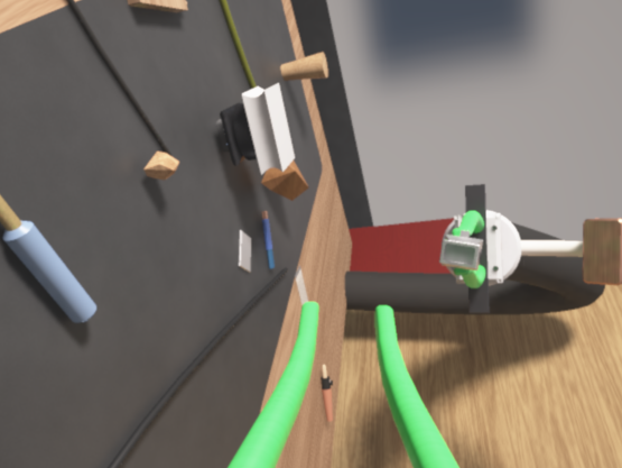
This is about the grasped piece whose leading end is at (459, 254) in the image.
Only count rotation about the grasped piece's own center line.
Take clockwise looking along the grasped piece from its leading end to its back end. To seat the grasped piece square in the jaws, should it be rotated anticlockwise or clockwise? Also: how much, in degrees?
Anticlockwise, 11 degrees

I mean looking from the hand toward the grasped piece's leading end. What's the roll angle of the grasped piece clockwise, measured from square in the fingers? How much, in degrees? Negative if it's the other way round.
-11
